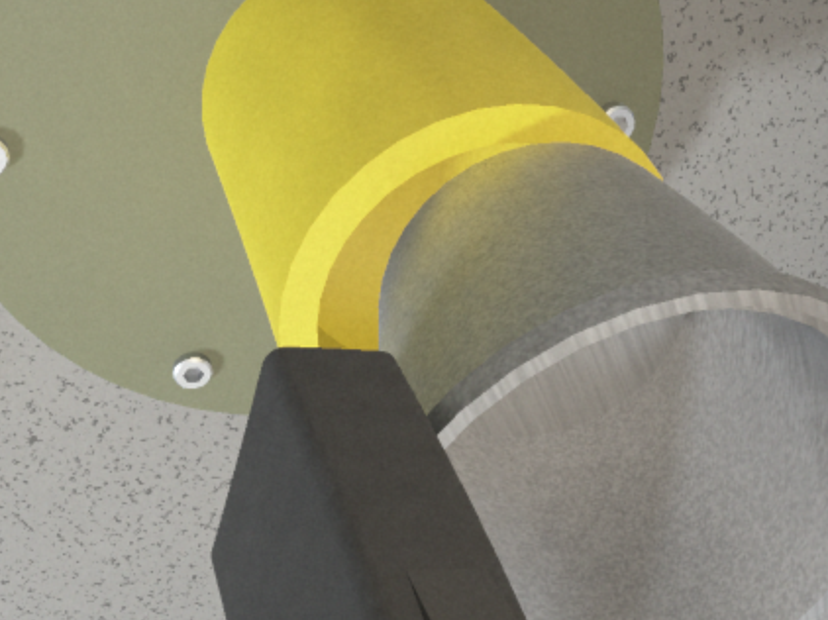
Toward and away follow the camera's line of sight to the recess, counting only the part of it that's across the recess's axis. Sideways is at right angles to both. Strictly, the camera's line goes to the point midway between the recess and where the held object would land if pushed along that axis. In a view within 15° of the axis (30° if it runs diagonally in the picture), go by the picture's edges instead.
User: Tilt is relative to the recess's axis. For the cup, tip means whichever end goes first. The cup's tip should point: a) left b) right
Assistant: a

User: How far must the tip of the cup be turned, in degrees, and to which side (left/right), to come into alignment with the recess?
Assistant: 3 degrees, left

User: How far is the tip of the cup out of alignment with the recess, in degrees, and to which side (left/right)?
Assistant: 3 degrees, right

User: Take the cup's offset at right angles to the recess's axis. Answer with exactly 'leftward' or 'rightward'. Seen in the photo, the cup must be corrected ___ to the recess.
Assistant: leftward

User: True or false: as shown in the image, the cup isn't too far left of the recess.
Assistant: True

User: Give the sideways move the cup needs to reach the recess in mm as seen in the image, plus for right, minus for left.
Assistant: -4.3 mm

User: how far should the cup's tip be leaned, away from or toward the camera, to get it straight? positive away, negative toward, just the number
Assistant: -7°

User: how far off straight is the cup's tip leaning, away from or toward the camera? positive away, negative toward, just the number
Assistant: +7°

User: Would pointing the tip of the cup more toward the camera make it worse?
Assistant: No

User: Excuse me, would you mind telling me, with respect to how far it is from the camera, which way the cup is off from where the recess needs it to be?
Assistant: Too near the camera

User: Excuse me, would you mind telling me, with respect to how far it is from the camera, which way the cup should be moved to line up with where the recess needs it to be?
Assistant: Farther from the camera
